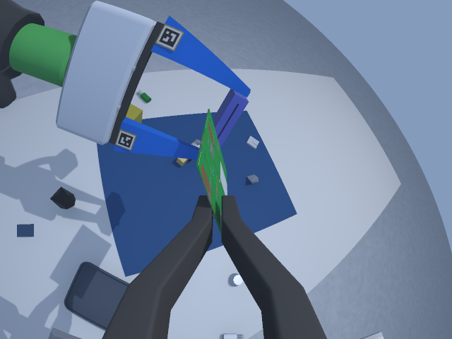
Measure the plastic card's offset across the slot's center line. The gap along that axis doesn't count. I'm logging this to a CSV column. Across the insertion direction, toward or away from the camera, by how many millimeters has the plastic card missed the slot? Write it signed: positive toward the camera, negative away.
-4

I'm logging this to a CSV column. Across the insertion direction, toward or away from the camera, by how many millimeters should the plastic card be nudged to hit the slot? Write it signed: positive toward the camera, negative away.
4

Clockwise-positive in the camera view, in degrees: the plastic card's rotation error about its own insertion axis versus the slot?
-43°

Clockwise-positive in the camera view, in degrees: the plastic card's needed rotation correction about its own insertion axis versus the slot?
43°

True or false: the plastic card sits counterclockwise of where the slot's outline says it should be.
True.

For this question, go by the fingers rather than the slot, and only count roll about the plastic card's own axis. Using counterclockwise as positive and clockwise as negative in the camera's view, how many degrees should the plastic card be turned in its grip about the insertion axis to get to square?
-14°

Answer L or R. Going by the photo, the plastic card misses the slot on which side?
L

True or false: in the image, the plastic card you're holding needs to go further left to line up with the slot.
False
